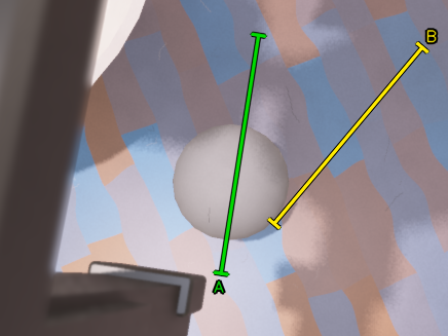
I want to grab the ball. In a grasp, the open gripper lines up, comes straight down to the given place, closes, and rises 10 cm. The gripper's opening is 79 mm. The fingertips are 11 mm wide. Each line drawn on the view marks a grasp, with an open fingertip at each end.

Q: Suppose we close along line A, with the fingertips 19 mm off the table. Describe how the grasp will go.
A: It's held firmly, and lifts cleanly.
